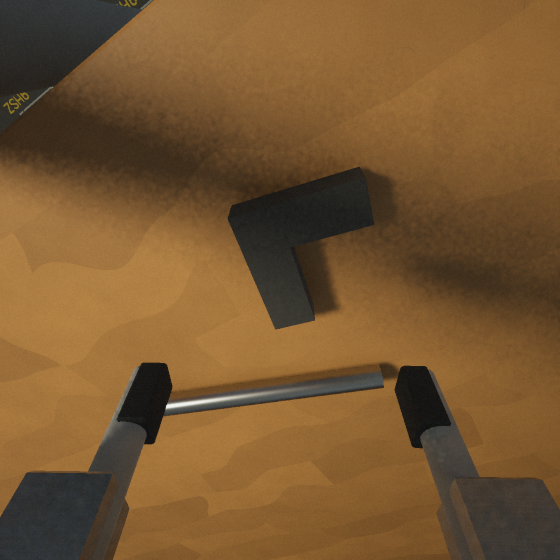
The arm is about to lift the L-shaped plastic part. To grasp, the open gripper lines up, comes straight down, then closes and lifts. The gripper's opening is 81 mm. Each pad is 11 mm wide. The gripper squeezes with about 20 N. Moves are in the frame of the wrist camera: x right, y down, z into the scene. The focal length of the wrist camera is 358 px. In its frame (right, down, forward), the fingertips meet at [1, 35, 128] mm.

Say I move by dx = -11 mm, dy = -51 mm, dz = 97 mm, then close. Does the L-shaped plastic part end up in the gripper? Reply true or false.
true

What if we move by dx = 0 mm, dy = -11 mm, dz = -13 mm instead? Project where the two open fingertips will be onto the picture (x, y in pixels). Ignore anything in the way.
[157, 352] and [409, 355]

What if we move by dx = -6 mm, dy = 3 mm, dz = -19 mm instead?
[132, 401] and [397, 405]

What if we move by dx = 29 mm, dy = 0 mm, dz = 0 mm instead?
[251, 375] and [478, 378]

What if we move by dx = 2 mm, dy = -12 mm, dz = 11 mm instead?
[183, 336] and [391, 338]

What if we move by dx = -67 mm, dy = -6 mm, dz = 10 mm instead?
[3, 354] and [213, 356]

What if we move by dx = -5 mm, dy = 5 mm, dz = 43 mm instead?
[186, 362] and [355, 364]

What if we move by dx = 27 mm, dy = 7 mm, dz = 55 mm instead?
[255, 360] and [414, 362]

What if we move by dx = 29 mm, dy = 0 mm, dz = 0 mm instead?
[251, 375] and [478, 378]
